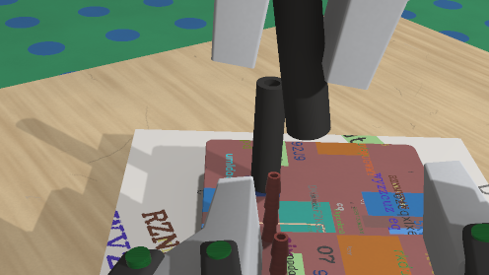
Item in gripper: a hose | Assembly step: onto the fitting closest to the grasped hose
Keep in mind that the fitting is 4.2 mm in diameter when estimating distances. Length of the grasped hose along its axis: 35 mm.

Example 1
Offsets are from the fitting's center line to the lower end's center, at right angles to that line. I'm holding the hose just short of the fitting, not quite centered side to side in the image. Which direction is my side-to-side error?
Rightward.

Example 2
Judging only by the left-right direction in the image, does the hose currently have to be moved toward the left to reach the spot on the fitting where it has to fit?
Yes

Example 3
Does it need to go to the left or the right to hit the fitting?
left

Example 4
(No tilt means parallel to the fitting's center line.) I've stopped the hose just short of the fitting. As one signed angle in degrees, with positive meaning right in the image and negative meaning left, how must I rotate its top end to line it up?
10°

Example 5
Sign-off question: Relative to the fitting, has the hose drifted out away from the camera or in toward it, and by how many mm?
In toward the camera, 2.9 mm

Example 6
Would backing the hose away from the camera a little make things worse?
No
